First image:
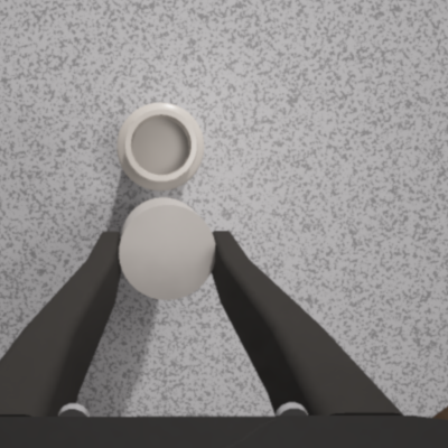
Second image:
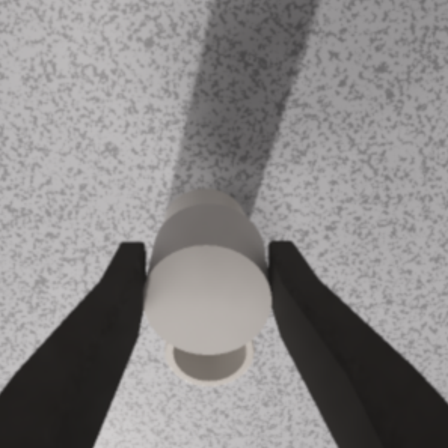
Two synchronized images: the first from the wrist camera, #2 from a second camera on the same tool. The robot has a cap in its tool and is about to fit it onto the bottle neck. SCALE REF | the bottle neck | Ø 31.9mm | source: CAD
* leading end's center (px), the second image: (208, 254)
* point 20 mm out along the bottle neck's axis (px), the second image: (211, 391)
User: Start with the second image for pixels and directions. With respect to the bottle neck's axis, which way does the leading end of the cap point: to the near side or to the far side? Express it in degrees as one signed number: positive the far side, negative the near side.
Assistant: 1
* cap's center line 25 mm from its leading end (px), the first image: (167, 251)
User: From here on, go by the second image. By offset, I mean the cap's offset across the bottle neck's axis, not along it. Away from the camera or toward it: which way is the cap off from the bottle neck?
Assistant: toward
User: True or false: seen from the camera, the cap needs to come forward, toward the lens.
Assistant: False
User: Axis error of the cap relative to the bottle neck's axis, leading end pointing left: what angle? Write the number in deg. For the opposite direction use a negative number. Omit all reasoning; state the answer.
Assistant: -2
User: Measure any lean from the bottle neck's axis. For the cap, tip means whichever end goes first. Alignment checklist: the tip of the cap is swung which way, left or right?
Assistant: right
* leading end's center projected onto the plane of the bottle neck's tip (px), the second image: (208, 252)
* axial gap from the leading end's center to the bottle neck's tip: 1 mm
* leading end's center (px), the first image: (163, 239)
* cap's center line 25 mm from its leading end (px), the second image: (206, 295)
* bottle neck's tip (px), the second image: (209, 352)
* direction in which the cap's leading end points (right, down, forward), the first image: [-0.04, -0.12, 0.99]
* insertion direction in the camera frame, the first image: [0.00, -0.10, 1.00]
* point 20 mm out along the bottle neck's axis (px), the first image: (161, 143)
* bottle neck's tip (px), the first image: (161, 145)
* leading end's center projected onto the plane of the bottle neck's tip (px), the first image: (162, 238)
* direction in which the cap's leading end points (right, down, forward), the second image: [0.04, -0.41, 0.91]
